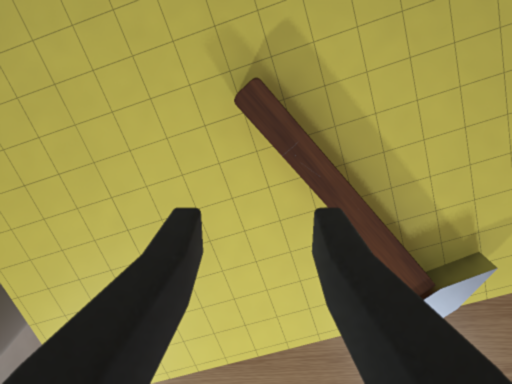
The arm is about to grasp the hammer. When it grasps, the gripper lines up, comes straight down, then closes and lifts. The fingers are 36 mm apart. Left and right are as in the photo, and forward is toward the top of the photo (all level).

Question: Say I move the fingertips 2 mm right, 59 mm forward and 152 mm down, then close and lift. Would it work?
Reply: No.

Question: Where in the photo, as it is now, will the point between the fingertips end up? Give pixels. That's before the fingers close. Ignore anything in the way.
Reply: [261, 47]

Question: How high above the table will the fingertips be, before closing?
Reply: 4 mm

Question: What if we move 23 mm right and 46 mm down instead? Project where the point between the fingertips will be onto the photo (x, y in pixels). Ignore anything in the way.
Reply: [310, 185]

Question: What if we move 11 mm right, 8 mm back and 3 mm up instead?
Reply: [290, 257]

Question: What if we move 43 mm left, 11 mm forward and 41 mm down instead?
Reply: [154, 163]

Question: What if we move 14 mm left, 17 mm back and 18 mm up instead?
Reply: [210, 311]

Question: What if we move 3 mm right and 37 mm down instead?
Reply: [264, 192]

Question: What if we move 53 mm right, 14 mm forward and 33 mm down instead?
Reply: [390, 162]

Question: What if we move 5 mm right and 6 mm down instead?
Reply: [271, 224]

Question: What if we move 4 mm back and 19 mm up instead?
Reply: [257, 276]
